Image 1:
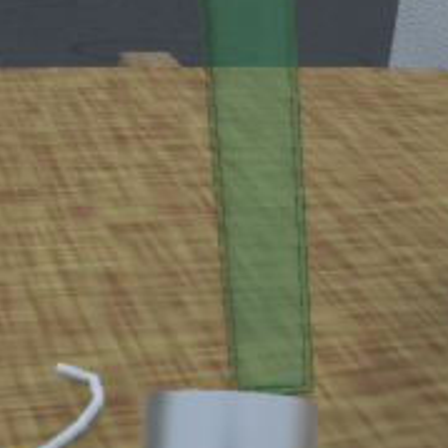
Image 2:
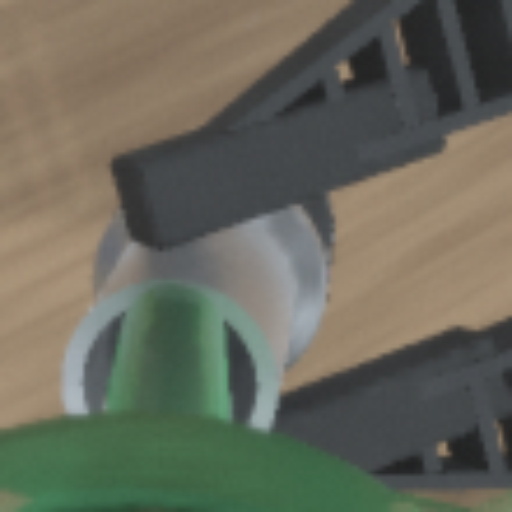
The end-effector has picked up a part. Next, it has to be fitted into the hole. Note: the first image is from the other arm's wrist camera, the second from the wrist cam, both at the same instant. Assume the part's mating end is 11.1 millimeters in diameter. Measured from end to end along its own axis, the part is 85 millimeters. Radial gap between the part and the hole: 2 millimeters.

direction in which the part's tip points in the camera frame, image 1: [0.06, 0.98, -0.19]

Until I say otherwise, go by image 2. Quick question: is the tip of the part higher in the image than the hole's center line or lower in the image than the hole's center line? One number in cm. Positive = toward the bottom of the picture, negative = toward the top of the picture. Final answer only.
-0.5
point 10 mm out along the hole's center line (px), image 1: (235, 310)
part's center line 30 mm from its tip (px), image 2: (163, 465)
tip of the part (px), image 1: (272, 394)
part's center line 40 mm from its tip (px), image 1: (249, 42)
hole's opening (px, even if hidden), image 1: (230, 400)
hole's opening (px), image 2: (169, 385)
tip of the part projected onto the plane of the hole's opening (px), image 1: (272, 401)

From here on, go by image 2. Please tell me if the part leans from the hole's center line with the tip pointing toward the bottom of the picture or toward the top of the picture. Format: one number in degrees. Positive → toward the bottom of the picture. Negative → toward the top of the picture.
-5
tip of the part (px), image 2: (173, 334)

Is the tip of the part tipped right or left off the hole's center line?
left
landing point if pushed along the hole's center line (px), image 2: (173, 332)
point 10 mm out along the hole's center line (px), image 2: (157, 416)

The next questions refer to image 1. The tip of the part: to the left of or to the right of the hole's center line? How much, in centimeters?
right, 0.4 cm

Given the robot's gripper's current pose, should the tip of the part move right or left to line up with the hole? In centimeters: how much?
left, 0.4 cm

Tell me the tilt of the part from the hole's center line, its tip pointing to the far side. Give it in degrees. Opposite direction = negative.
3
